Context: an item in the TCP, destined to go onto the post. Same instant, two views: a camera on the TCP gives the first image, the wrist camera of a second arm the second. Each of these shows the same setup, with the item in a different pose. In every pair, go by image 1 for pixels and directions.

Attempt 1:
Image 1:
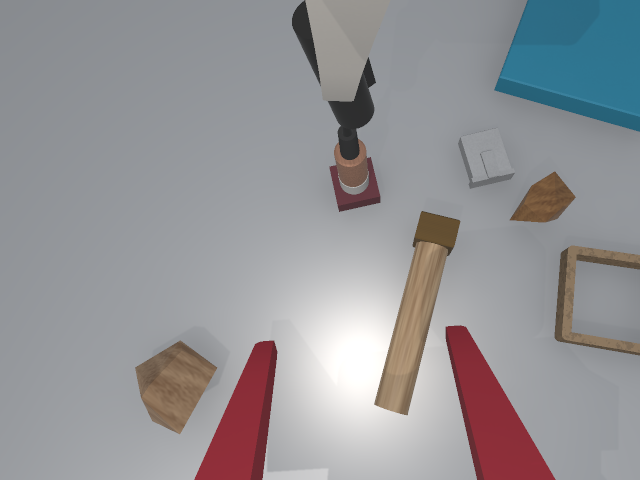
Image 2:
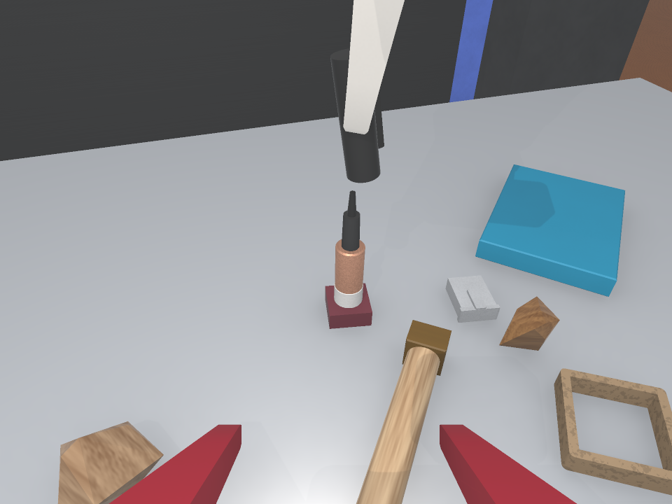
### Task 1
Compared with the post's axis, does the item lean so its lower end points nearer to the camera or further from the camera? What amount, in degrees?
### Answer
nearer, 3°
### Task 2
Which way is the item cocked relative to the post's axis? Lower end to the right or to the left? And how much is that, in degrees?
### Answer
right, 9°
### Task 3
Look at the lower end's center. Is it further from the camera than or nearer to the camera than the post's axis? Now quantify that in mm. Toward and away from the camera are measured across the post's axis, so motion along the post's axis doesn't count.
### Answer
nearer, 4 mm
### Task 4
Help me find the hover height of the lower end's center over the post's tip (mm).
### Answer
9 mm

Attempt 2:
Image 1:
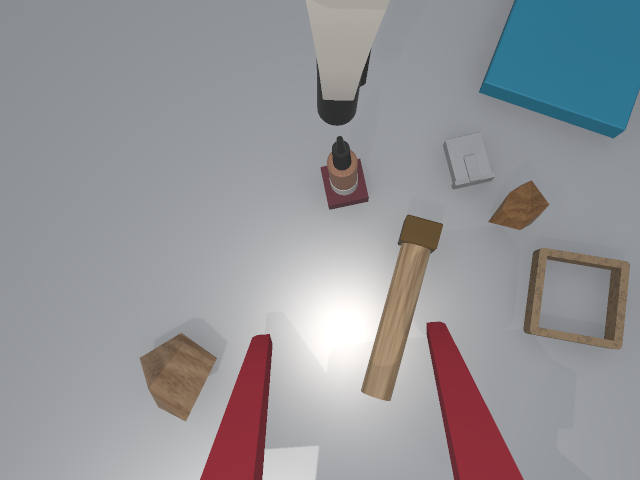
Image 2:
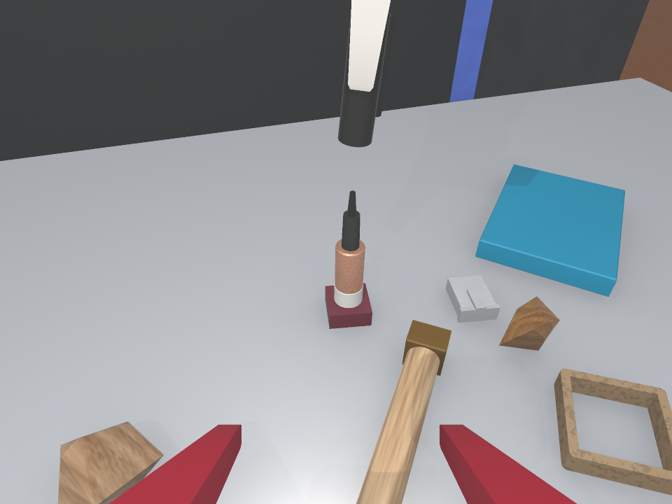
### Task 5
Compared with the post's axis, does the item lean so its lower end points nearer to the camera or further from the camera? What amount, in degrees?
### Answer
nearer, 4°
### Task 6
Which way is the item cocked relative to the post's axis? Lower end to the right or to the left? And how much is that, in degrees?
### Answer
left, 5°
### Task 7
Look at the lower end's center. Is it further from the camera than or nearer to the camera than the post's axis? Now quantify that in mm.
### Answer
further, 2 mm
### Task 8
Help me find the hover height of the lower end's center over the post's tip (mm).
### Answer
19 mm

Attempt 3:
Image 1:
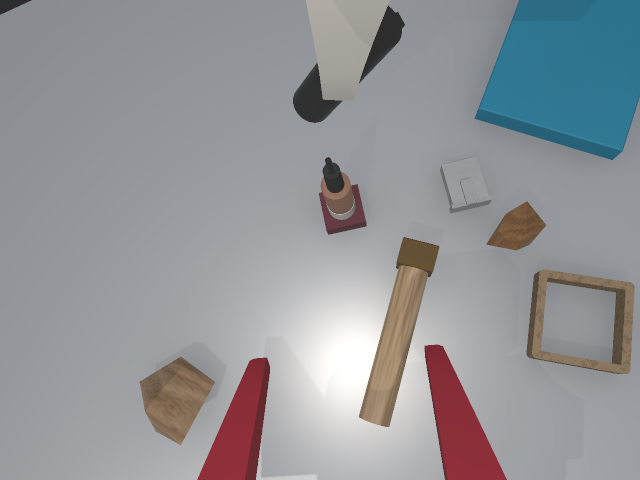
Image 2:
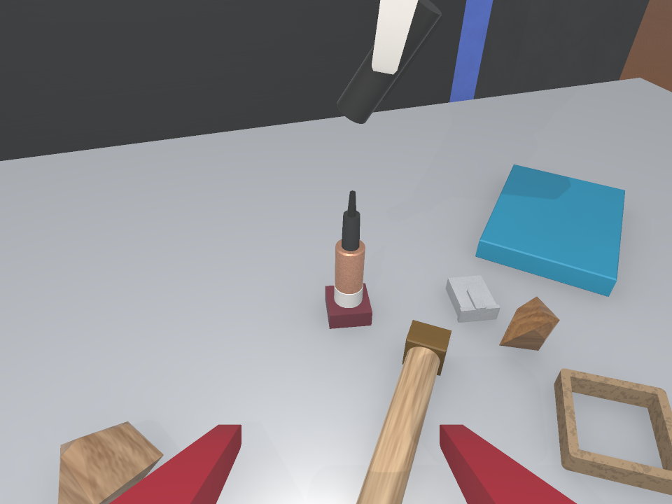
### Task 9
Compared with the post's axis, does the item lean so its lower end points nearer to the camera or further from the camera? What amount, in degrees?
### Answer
further, 10°
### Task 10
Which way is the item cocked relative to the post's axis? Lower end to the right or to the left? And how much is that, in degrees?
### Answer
left, 29°
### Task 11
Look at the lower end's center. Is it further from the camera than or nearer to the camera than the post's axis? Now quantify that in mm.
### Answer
further, 6 mm
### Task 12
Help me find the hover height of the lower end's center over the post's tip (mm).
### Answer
27 mm
